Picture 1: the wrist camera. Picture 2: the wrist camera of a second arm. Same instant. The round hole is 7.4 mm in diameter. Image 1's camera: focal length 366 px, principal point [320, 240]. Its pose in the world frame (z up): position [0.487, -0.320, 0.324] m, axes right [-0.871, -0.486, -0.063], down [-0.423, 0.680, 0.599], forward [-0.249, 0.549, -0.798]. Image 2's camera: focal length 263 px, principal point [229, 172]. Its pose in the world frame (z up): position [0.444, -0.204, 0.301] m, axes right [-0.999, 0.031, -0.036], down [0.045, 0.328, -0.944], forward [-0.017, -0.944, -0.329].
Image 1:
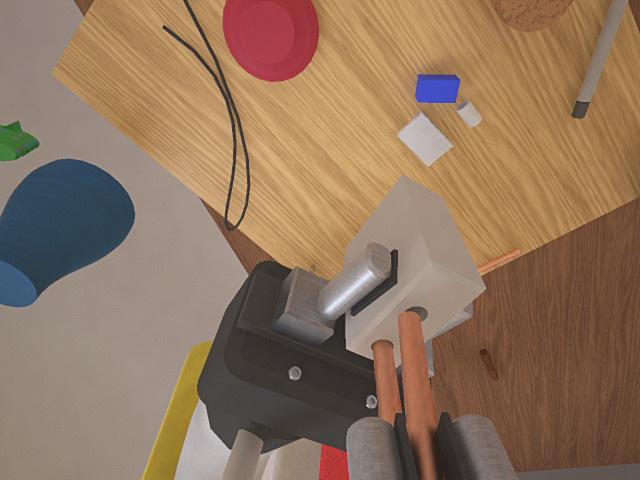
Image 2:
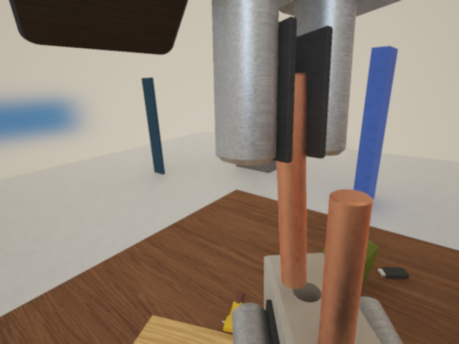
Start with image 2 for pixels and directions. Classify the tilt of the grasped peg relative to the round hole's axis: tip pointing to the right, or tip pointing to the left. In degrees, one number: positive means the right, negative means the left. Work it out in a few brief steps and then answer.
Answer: Tip at [293, 280]
30 mm back along its center line: [291, 173]
If it were straight, that would be at [298, 171]
The difference has a component of 6.4 px to the left
At about 4.54 px/mm, that's 6.4 / 4.54 = 1.4 mm
Its rear end leans asin(1.4 / 30) = 3° that way, so its tip points to the right
So: 3
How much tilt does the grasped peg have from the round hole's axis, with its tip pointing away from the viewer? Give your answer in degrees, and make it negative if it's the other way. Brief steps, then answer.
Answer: If it were straight, the grasped peg would be seen about 51° from end-on
It's seen about 48° from end-on
Its rear end leans 51 - 48 = 3° toward the viewer, so its tip points away from the viewer
So: 3
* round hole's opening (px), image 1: [415, 315]
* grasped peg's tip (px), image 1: [408, 318]
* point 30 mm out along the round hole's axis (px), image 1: [437, 409]
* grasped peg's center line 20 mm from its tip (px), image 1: [415, 378]
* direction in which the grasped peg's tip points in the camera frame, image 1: [0.11, -0.57, 0.82]
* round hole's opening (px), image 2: [306, 291]
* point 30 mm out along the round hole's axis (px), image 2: [313, 184]
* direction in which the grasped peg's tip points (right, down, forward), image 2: [0.10, 0.94, 0.32]
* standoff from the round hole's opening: 3.4 mm
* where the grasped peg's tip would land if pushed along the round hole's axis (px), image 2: [293, 291]
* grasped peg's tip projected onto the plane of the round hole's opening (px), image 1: [407, 309]
